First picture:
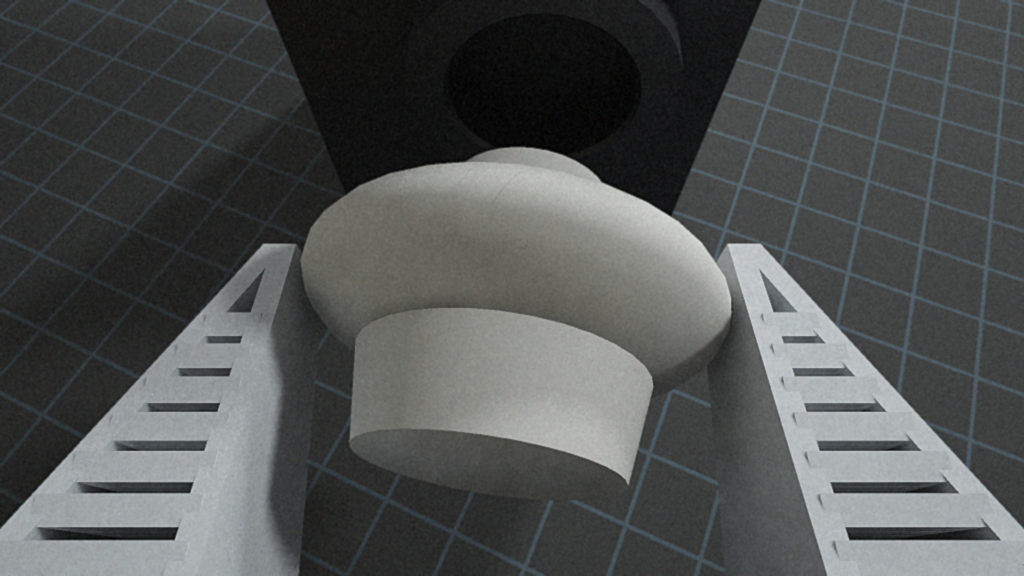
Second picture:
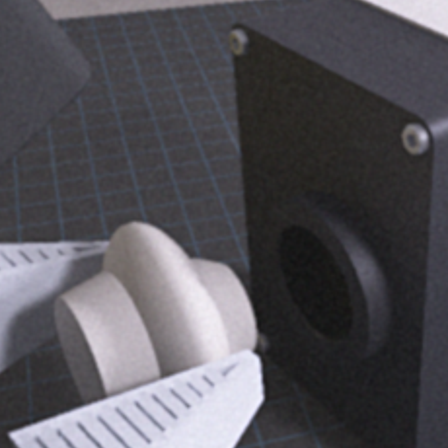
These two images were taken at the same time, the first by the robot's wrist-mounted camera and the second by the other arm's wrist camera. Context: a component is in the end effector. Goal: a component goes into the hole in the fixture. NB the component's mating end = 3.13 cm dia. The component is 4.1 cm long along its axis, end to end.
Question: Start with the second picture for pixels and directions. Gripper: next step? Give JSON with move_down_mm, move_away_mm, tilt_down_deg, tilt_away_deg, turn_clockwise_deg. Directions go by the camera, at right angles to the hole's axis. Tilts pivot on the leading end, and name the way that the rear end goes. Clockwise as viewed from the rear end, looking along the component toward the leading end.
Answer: {"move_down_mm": 3.3, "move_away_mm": 1.1, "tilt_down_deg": 4, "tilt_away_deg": -3, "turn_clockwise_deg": 0}
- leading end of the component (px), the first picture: (528, 202)
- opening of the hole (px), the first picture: (541, 98)
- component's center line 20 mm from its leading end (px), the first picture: (511, 317)
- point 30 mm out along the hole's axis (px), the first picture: (535, 240)
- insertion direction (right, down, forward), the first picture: [0.05, -0.89, 0.46]
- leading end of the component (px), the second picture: (232, 308)
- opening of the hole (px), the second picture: (313, 285)
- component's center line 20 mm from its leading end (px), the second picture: (162, 334)
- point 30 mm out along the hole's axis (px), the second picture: (220, 327)
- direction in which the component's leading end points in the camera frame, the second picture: [0.82, -0.32, 0.48]
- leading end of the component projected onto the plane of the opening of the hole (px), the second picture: (309, 273)
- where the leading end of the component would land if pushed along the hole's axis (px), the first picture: (534, 85)
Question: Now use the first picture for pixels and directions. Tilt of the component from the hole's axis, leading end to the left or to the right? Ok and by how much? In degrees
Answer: 4.9 deg right
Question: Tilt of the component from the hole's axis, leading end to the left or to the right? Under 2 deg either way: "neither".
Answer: right
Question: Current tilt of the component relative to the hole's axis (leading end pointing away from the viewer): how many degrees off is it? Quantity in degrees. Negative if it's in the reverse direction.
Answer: 1.2
